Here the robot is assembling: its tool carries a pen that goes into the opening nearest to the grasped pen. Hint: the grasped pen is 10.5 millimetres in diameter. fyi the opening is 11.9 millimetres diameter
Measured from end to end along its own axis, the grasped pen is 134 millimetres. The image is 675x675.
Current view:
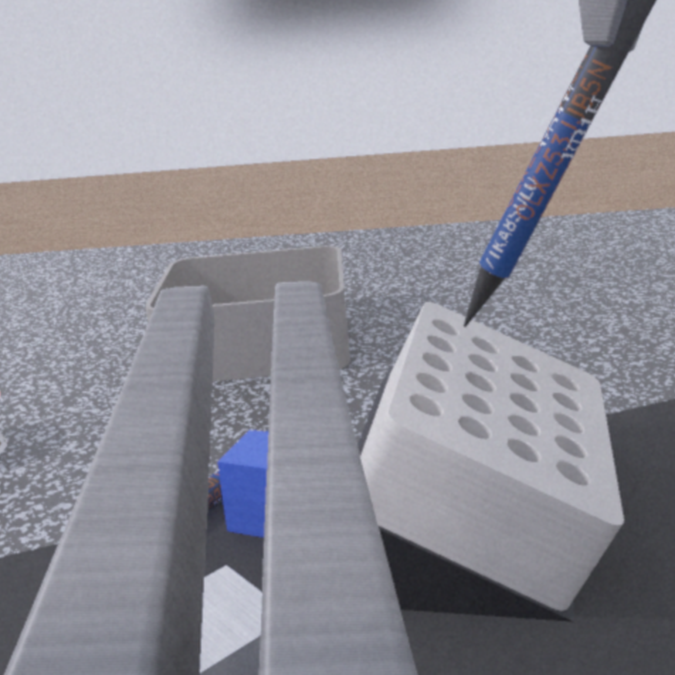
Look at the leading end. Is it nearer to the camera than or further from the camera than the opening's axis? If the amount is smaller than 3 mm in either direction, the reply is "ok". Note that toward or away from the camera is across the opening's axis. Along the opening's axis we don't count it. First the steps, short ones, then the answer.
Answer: Leading end at [464, 326], opening at [426, 404]
Gap along the axis ≈ 31.4 mm
Pushed straight in, it lands at [425, 405]
Its miss has a component of 1.0 px nearer to the camera
Scale that way ≈ 1.36 px/mm
Offset = 1.0 / 1.36 = 0.7 mm
Answer: ok
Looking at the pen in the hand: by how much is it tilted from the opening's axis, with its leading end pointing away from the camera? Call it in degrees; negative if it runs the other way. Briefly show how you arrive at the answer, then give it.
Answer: Leading end at [464, 326]
50 mm back along its center line: [536, 188]
If it were straight, that would be at [534, 186]
The difference has a component of 0.8 px nearer to the camera
At about 0.65 px/mm, that's 0.8 / 0.65 = 1.2 mm
Its back end leans asin(1.2 / 50) = 1° that way, so its leading end points further from the camera
Answer: +1
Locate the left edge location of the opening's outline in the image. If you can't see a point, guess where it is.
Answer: [410, 396]
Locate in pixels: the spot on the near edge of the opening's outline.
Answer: [422, 411]
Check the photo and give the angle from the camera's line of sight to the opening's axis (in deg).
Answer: 63
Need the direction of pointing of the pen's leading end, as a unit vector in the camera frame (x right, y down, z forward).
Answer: [-0.37, 0.84, 0.39]
